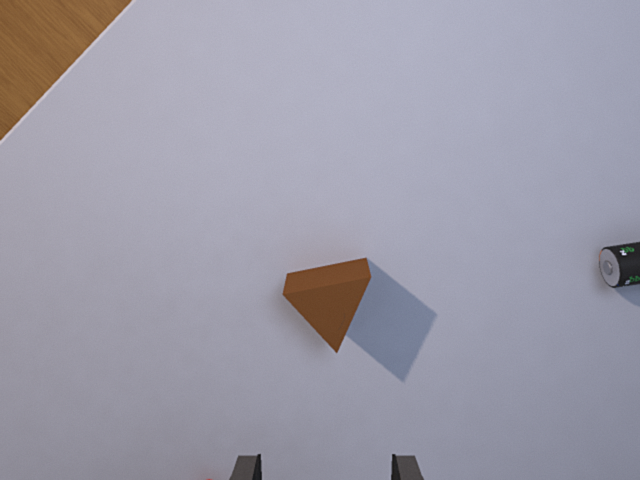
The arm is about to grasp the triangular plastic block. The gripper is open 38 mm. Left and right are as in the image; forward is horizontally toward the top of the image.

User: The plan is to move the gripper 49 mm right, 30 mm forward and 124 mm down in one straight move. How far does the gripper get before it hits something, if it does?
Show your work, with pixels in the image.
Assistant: Path of the gripper's tip: (326, 473) to (421, 253)
Height above the table: 131 mm to 7 mm
After 111 mm, a finger hits the triangular plastic block at (367, 285).
Answer: About 111 mm

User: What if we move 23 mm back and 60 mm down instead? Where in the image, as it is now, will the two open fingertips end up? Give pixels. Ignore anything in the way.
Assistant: (280, 417) and (371, 417)

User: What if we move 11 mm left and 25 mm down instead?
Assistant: (237, 422) and (349, 422)
